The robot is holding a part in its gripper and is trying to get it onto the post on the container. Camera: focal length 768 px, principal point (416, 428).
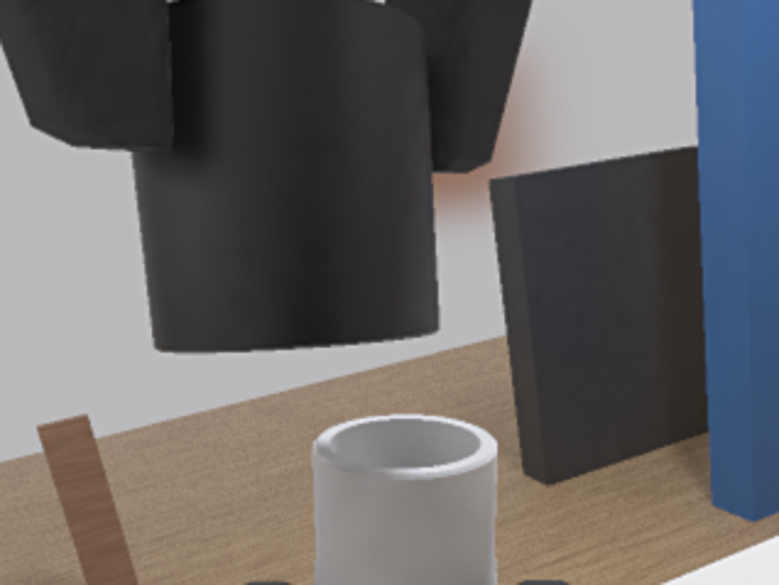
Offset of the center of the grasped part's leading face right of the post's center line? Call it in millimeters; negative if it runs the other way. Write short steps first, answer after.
Leading end at (300, 340), post at (405, 441)
Gap along the axis ≈ 11.6 mm
Pushed straight on, it lands at (306, 463)
Its miss has a component of 99.1 px left
Scale that way ≈ 10.45 px/mm
Offset = 99.1 / 10.45 = 9.5 mm
Answer: -9.5

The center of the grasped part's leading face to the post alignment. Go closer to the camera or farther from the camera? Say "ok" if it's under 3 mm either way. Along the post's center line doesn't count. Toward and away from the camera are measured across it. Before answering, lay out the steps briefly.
Leading end at (300, 340), post at (405, 441)
Gap along the axis ≈ 11.6 mm
Pushed straight on, it lands at (306, 463)
Its miss has a component of 20.0 px closer to the camera
Scale that way ≈ 3.55 px/mm
Offset = 20.0 / 3.55 = 5.6 mm
Answer: farther

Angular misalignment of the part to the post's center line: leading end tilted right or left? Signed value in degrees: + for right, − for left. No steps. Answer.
3

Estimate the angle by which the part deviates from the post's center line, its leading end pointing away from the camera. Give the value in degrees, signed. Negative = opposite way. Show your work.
If it were straight, the part would be seen about 78° from end-on
It's seen about 87° from end-on
Its back end leans 87 - 78 = 9° farther from the camera, so its leading end points closer to the camera
Answer: -9
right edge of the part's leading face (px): (439, 331)
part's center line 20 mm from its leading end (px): (280, 97)
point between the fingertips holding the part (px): (295, 161)
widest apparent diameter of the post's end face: 186 px
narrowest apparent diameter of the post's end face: 61 px
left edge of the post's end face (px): (312, 443)
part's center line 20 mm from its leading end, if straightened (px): (289, 91)
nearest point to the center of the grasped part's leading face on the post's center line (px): (404, 326)
